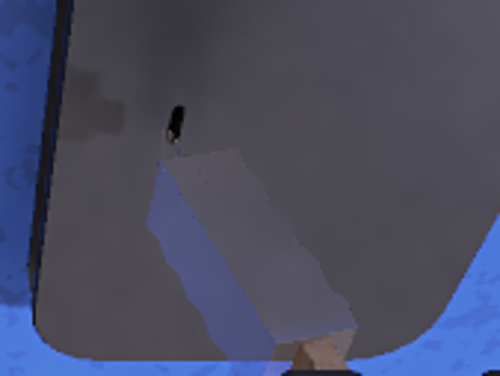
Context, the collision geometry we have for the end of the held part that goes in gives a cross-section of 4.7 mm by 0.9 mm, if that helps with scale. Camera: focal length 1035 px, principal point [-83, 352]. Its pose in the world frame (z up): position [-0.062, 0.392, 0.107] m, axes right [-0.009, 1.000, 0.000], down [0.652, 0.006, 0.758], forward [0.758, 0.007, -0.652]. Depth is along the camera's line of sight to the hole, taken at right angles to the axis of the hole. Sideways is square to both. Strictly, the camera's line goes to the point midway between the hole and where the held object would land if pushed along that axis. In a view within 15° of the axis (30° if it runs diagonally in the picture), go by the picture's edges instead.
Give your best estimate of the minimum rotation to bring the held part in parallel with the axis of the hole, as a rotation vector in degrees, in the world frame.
[14, 0, 0]
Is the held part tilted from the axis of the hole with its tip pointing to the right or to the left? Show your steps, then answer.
Tip at [162, 143]
30 mm back along its center line: [285, 336]
If it were straight, that would be at [211, 344]
The difference has a component of 73.8 px to the right
At about 11.11 px/mm, that's 73.8 / 11.11 = 6.6 mm
Its rear end leans asin(6.6 / 30) = 13° that way, so its tip points to the left
Final answer: left
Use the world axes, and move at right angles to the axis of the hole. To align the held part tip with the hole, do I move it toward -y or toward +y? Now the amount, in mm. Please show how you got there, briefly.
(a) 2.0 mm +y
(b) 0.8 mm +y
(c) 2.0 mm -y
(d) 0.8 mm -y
Move to the right ≈ 1.9 mm, along [-0.37, 0.93, 0.00]
Move away from the viewer ≈ 0.7 mm, along [0.93, 0.37, 0.00]
y: 1.9 × 0.93 + 0.7 × 0.37 = 2.0 mm
Final answer: a
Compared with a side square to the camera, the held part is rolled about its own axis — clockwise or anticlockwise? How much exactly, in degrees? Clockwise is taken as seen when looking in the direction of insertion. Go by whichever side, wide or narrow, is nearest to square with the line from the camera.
clockwise, 34°
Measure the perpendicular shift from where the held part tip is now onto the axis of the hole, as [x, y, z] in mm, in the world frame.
[-0.1, 2.0, 0.0]
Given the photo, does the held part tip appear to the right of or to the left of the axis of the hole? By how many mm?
left, 1.9 mm
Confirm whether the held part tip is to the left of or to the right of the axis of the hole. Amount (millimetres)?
left, 1.9 mm
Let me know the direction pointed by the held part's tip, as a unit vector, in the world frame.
[0.00, -0.24, -0.97]
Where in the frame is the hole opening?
[175, 124]
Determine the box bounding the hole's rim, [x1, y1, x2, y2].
[166, 105, 185, 143]
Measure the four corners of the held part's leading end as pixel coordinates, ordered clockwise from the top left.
[162, 127], [169, 126], [162, 159], [155, 160]
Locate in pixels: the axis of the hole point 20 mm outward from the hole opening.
[207, 244]
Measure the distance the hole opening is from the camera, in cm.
12.6 cm
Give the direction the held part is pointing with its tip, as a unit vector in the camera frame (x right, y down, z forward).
[-0.24, -0.74, 0.63]
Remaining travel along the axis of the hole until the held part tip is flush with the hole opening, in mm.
3.4 mm
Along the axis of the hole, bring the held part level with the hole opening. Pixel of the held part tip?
[157, 125]
